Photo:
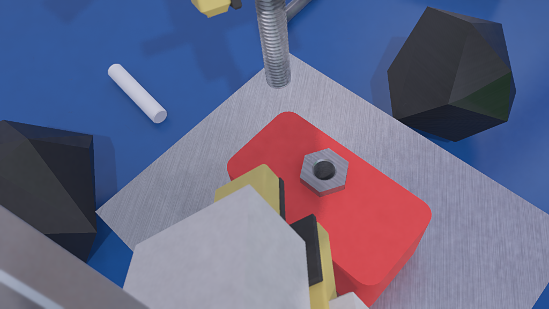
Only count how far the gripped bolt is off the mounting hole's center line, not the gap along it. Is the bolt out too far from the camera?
Yes

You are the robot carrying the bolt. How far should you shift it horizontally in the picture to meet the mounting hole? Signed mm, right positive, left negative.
+10.7 mm

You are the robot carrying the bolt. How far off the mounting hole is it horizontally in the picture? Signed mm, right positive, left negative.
-10.7 mm

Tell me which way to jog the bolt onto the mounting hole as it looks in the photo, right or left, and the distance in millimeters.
Right, 10.7 millimeters
